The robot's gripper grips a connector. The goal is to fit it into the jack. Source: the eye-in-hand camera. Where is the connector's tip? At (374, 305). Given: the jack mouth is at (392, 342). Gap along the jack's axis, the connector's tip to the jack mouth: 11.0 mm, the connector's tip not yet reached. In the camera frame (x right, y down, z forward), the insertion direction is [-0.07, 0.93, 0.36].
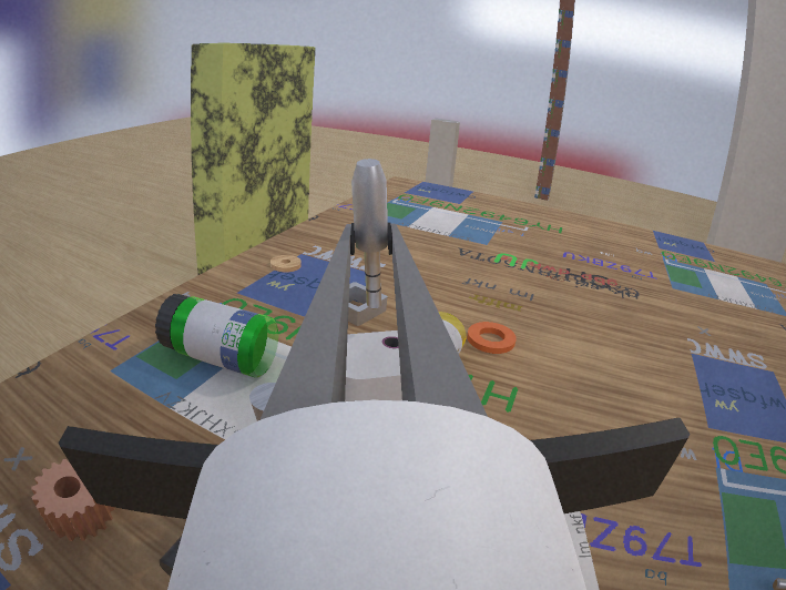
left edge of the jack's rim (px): (384, 341)
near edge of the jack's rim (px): (392, 347)
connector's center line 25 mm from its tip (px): (372, 255)
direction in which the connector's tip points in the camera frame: [0.04, 0.87, 0.49]
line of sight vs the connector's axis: 52.7°
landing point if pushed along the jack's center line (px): (372, 327)
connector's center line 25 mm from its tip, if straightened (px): (378, 251)
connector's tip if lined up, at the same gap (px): (395, 319)
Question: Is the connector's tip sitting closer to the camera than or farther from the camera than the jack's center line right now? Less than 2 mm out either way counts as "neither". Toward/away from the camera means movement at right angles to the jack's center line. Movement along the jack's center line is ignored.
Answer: farther
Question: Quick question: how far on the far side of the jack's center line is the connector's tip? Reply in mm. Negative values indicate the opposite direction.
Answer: 10.1
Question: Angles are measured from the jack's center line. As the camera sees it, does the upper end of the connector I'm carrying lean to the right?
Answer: No
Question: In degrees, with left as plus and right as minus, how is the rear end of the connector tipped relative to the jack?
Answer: +5.5°
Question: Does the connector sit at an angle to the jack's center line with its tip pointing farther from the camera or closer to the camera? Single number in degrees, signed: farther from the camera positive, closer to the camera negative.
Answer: 8.4
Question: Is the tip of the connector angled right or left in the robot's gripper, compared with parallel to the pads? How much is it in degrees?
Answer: 1.4° right
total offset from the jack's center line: 13.6 mm
